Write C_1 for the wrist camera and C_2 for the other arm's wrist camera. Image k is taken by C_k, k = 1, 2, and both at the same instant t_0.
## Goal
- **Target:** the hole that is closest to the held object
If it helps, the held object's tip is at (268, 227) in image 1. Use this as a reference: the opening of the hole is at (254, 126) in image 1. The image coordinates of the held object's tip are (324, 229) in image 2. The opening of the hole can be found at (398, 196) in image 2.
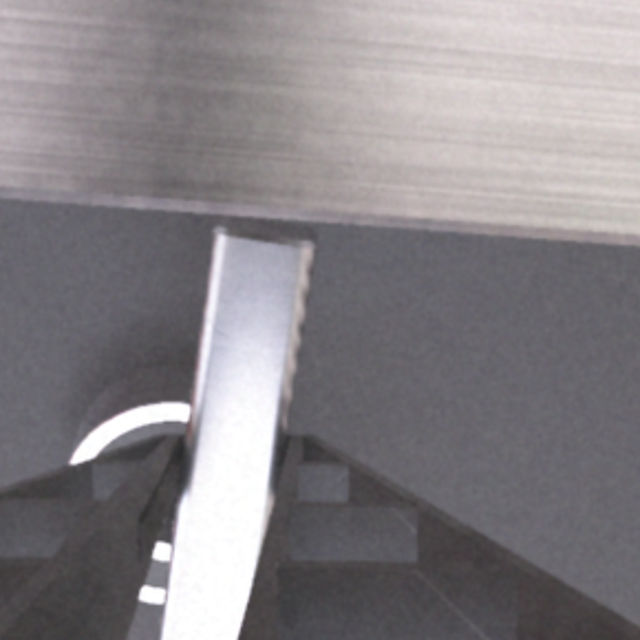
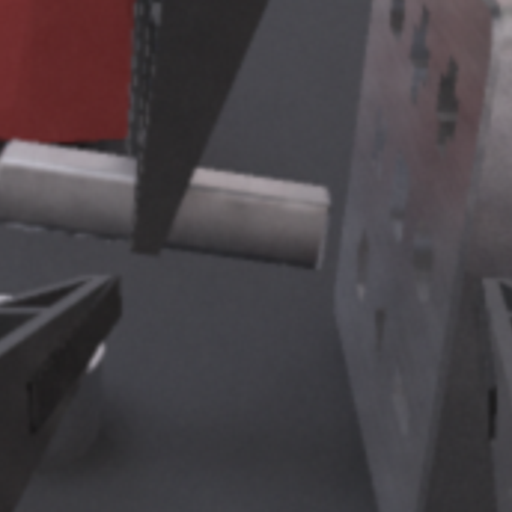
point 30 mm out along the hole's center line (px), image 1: (235, 392)
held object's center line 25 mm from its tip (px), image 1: (237, 434)
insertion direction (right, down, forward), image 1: [0.09, -0.94, -0.33]
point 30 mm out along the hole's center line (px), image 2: (215, 184)
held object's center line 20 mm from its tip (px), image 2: (201, 210)
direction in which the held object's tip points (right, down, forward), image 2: [0.98, 0.15, 0.13]
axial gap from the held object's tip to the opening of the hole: 12.0 mm
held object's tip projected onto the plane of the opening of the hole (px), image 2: (396, 233)
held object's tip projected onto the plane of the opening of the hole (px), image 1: (276, 120)

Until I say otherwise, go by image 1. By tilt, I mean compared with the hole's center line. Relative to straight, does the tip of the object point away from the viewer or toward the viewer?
away

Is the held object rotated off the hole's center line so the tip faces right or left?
right

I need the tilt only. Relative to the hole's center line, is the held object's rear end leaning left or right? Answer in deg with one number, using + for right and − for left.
-4

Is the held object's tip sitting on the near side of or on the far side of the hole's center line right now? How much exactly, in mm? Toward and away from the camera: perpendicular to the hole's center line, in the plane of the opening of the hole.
far side, 5.7 mm

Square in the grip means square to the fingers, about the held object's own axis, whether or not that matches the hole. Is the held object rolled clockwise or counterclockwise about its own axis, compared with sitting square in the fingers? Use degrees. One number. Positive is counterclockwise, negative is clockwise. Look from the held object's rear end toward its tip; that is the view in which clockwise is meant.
0
